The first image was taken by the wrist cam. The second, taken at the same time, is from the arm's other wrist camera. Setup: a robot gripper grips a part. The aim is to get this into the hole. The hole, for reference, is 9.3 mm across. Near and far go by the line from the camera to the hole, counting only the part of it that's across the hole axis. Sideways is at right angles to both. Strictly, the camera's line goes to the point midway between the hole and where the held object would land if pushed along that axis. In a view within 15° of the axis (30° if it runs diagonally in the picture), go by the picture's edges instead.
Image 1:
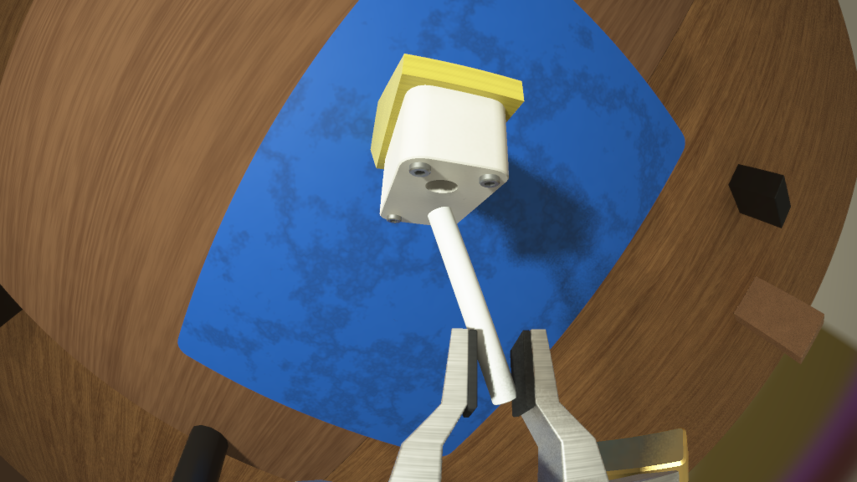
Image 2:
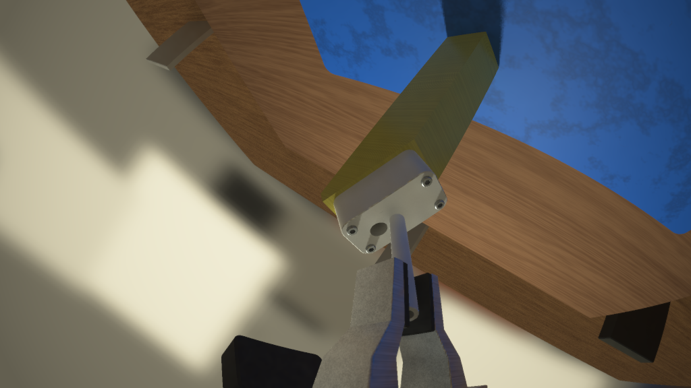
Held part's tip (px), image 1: [439, 212]
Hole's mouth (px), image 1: [441, 186]
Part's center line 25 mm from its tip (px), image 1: [467, 288]
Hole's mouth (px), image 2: [378, 229]
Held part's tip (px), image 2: [397, 220]
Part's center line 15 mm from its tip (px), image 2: [399, 237]
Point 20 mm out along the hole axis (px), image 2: [391, 258]
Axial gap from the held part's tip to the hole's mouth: 4.0 mm
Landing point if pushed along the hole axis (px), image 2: [394, 215]
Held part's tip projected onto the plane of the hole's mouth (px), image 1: [439, 200]
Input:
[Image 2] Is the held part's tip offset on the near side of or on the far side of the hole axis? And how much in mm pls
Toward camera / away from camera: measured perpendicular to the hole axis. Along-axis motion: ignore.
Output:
4.3 mm to the near side
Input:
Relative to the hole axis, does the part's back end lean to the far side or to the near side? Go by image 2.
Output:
Near side
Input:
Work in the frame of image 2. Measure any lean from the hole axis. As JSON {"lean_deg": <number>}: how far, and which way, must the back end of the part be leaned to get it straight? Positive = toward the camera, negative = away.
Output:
{"lean_deg": -18}
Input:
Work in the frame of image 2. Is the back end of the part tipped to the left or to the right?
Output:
left
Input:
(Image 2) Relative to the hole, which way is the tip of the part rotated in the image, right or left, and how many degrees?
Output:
Right, 11 degrees
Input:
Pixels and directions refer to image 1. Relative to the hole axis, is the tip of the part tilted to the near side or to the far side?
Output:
Far side
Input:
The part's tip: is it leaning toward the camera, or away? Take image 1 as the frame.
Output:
away
